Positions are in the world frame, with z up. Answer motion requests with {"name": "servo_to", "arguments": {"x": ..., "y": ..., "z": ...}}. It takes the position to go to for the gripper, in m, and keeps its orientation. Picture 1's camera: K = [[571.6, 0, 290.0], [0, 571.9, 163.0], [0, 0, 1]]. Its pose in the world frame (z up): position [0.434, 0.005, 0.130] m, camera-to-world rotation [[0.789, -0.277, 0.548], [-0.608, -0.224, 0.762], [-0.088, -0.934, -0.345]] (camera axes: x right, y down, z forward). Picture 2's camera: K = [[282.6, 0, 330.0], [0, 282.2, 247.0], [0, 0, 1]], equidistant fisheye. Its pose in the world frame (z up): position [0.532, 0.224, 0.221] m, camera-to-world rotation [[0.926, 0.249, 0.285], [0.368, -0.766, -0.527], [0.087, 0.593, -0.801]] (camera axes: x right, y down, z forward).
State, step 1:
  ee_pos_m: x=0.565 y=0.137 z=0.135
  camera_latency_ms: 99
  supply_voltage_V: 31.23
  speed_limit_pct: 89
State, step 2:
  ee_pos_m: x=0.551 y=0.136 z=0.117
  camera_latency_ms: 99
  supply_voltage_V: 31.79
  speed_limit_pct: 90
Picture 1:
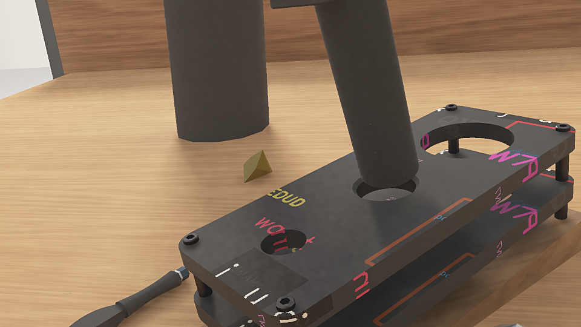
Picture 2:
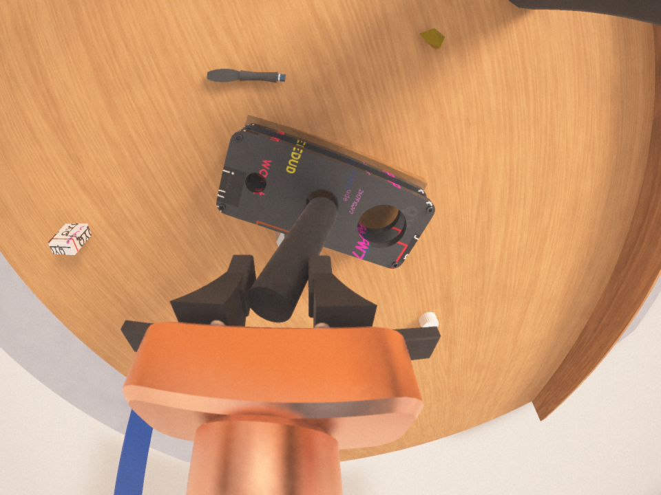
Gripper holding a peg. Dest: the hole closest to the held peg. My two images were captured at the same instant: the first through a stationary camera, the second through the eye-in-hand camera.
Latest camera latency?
99 ms

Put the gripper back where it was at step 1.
{"name": "servo_to", "arguments": {"x": 0.565, "y": 0.137, "z": 0.135}}

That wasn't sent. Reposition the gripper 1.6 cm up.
{"name": "servo_to", "arguments": {"x": 0.551, "y": 0.136, "z": 0.133}}
